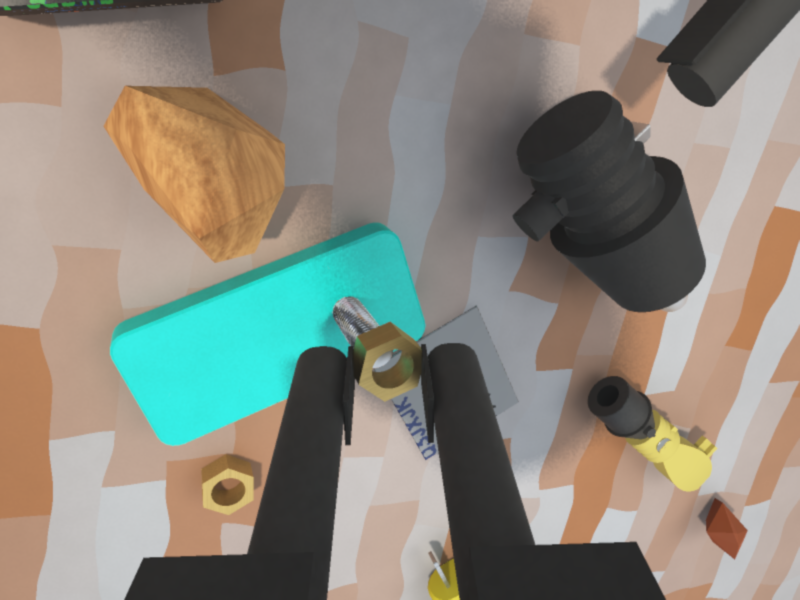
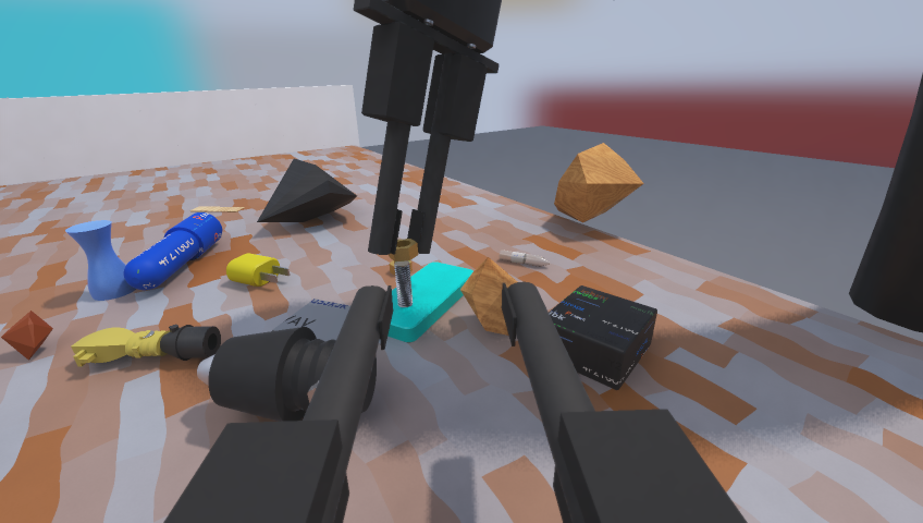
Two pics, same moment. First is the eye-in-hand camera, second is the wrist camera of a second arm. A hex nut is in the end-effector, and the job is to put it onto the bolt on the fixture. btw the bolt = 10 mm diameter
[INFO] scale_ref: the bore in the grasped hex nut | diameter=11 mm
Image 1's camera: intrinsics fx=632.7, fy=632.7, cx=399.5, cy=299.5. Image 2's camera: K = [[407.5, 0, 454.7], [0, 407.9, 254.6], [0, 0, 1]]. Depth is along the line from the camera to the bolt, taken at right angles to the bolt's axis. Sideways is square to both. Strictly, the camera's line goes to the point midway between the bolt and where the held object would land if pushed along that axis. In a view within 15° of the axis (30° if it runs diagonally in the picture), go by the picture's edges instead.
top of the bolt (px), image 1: (376, 352)
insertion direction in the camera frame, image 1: [-0.33, -0.36, 0.88]
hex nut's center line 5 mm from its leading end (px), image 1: (388, 362)
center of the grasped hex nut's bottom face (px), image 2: (403, 256)
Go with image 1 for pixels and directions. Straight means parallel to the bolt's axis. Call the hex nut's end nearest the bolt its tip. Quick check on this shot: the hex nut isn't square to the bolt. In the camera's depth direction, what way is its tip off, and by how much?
Toward the camera, 3°
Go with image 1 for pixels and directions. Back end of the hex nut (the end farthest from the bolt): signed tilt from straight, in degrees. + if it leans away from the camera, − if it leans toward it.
3°
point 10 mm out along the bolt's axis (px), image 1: (388, 369)
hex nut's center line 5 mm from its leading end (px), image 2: (402, 248)
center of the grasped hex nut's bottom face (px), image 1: (381, 353)
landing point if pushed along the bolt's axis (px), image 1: (375, 344)
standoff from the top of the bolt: 5 mm
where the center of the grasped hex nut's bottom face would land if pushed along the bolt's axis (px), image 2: (404, 264)
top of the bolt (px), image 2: (401, 263)
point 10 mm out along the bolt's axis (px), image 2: (400, 248)
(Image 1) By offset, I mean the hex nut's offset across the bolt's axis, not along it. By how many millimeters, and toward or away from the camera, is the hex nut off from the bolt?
2 mm toward the camera.
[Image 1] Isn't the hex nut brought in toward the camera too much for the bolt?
Yes
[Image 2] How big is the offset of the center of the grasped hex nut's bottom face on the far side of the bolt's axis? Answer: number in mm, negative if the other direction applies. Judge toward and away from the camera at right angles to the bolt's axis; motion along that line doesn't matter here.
-2
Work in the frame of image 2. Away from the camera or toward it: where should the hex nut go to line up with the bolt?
Away from it
